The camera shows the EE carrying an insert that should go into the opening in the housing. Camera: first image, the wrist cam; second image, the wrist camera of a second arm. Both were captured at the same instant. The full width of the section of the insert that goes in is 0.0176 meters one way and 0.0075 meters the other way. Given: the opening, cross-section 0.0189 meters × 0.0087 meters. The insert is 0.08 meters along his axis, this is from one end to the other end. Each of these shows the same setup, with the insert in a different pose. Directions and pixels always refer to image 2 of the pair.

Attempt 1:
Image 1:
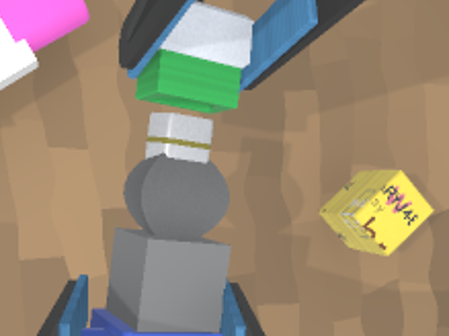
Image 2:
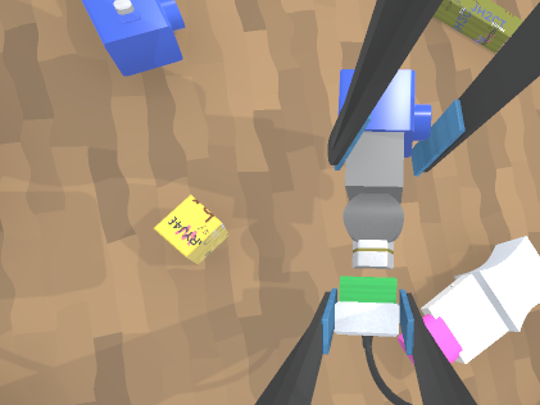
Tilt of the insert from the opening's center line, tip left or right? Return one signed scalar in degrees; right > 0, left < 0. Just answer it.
0

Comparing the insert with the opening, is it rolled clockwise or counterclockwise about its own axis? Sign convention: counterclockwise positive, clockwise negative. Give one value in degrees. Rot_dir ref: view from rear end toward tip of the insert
2

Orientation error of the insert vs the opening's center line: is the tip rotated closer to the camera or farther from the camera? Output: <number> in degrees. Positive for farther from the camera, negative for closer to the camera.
-5

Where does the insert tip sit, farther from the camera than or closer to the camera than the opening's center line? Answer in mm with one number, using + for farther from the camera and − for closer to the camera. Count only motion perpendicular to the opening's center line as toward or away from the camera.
-4

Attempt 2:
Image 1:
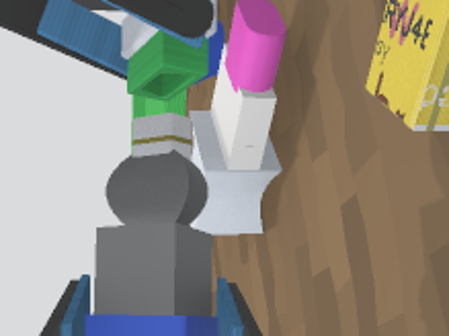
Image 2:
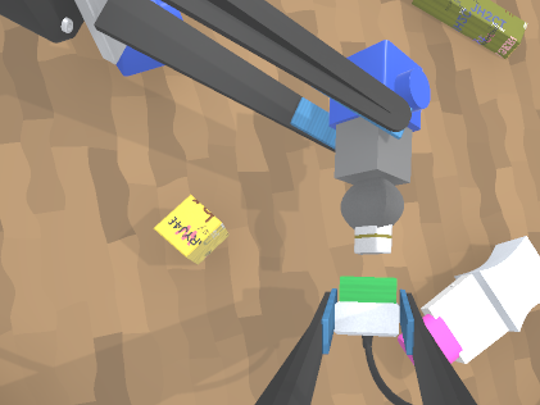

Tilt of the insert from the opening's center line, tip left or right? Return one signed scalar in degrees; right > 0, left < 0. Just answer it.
0

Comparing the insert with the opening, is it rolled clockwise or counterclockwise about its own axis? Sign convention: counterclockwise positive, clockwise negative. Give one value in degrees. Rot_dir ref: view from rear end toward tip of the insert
-36

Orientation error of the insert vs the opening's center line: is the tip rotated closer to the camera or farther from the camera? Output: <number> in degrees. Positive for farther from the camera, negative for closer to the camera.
0

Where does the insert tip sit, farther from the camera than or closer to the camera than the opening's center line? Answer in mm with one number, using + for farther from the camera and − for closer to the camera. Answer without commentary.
-2

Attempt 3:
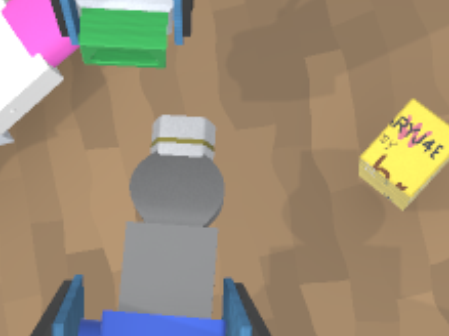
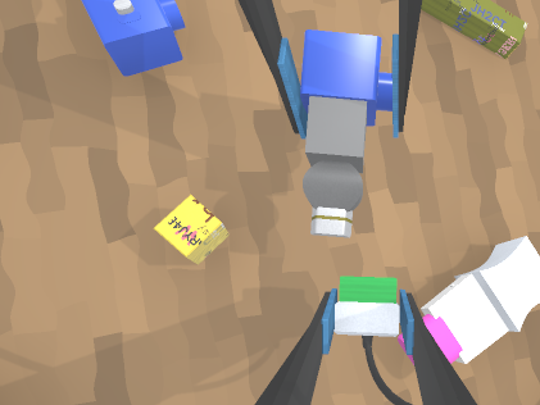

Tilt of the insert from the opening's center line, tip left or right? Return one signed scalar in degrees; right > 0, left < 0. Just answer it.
-2

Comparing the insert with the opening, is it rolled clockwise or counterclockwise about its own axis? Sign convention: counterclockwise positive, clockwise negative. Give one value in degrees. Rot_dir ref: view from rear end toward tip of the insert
5

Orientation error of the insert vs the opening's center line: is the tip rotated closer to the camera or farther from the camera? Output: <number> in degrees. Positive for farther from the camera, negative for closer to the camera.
0

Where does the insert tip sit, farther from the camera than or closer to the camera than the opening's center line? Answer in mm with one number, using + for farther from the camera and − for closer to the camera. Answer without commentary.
1
